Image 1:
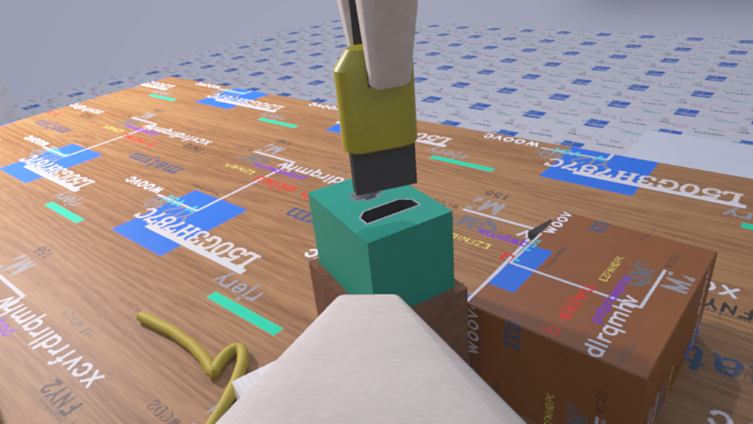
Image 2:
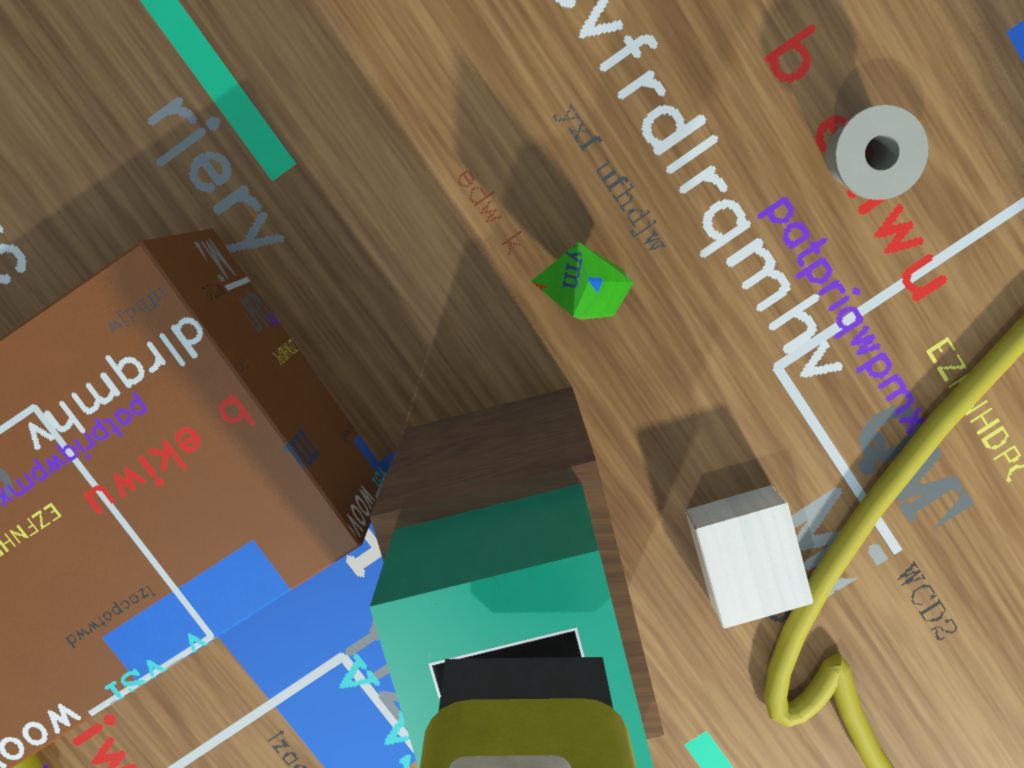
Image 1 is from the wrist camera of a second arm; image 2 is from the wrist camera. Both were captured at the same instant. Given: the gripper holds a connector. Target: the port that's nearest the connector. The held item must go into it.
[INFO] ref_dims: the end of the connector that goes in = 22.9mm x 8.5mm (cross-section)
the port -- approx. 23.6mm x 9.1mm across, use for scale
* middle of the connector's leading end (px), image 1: (384, 185)
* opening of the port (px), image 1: (387, 209)
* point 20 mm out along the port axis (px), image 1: (383, 162)
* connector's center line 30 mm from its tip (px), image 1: (376, 106)
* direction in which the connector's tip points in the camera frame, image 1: [0.09, 0.88, 0.47]
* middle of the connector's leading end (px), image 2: (524, 683)
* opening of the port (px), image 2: (510, 673)
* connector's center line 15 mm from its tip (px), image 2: (526, 739)
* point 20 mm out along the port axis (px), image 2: (510, 741)
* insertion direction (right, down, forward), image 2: [-0.01, -0.19, 0.98]
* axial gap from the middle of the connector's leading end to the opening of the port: 13.2 mm
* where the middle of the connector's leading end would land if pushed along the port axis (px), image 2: (522, 643)
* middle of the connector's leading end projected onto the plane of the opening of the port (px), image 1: (386, 216)

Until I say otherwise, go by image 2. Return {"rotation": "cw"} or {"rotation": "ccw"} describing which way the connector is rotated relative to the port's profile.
{"rotation": "cw"}

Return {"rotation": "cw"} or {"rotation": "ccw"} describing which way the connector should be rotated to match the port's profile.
{"rotation": "ccw"}

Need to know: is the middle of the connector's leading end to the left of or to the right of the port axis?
right

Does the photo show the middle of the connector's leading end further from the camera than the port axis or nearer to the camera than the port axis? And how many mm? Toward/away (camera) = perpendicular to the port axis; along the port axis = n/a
nearer, 5.1 mm

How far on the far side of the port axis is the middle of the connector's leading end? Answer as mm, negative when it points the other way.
-5.1
